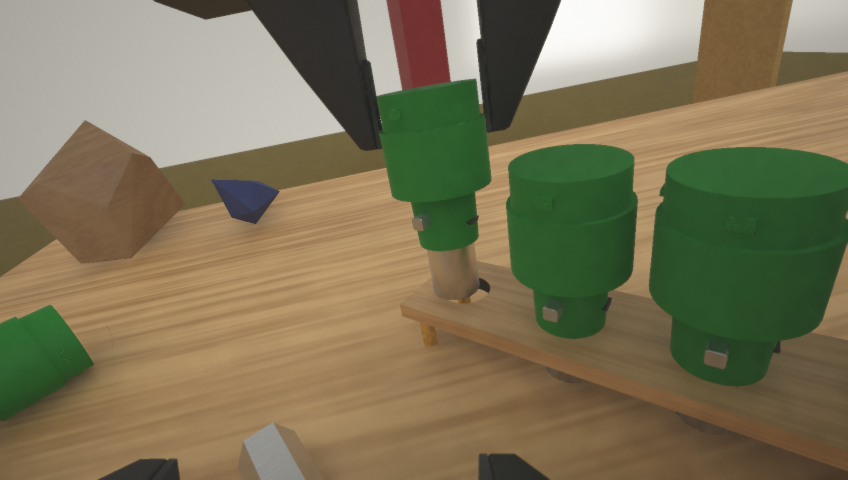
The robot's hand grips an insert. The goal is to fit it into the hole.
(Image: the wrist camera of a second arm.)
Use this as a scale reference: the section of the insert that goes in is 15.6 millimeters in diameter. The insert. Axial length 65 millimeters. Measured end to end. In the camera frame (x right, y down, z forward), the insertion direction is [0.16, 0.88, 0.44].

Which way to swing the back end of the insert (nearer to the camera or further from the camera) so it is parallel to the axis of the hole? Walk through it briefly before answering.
If it were straight, the insert would be seen about 56° from end-on
It's seen about 61° from end-on
Its back end leans 61 - 56 = 5° further from the camera, so its lower end points nearer to the camera
=> nearer
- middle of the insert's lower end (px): [456, 288]
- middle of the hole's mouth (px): [466, 289]
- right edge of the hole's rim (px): [490, 286]
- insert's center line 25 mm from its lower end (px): [446, 219]
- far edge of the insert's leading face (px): [455, 278]
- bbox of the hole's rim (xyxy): [443, 276, 490, 303]
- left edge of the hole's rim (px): [442, 292]
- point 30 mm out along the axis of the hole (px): [455, 207]

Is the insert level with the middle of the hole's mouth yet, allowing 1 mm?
yes
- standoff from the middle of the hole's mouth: 0.7 mm
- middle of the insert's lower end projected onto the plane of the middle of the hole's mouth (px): [457, 290]
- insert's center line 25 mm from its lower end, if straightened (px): [446, 221]
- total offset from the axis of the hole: 3.2 mm
